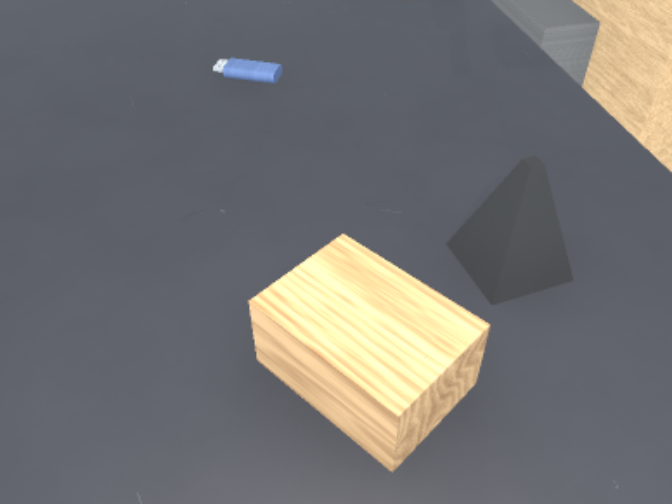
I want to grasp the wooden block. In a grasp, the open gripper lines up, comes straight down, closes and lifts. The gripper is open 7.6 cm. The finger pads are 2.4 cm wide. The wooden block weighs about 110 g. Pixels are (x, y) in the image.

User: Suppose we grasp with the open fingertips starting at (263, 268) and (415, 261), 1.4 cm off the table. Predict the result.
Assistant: It slips out as the fingers close.
